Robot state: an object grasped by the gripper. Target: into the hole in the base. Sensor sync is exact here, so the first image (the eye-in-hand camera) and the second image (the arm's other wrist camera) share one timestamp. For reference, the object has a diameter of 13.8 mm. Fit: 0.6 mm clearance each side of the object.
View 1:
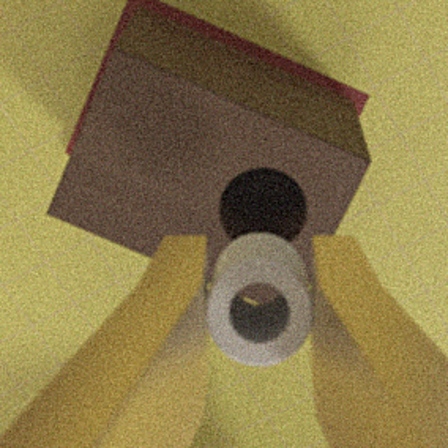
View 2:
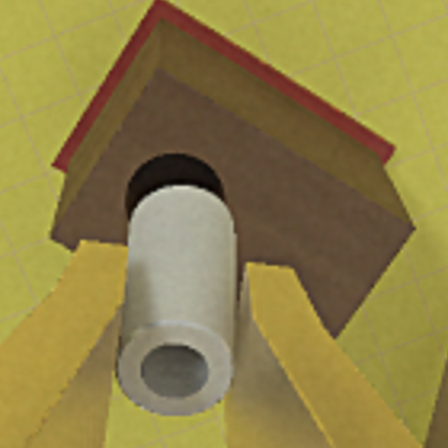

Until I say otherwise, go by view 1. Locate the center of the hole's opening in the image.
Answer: [262, 210]
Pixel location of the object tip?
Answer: [259, 278]
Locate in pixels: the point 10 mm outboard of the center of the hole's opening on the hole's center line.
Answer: [263, 229]
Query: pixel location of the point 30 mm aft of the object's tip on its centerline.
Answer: [259, 312]
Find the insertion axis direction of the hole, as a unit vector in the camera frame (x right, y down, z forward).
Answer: [0.01, -0.35, 0.94]
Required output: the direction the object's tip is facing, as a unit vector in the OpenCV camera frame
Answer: [0.02, -0.13, 0.99]
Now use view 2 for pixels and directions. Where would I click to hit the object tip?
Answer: [181, 231]
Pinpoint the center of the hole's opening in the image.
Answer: [175, 201]
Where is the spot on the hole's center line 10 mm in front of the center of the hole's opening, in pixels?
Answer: [175, 222]
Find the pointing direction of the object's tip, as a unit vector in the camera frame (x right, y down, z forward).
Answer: [0.04, -0.55, 0.83]
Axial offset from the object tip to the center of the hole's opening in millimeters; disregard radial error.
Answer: 23.6 mm
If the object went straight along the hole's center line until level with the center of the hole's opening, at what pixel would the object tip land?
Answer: [181, 181]
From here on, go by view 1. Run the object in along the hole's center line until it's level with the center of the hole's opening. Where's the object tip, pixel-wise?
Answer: [259, 228]
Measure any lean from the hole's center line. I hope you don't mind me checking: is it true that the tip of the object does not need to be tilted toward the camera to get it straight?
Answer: No
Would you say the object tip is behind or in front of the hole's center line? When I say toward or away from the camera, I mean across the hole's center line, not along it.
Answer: behind
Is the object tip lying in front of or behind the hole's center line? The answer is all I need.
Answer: behind
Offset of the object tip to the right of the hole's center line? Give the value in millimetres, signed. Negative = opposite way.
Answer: -0.5
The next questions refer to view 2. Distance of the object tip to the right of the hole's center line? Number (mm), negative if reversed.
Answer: +0.9
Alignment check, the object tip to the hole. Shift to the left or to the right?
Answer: left
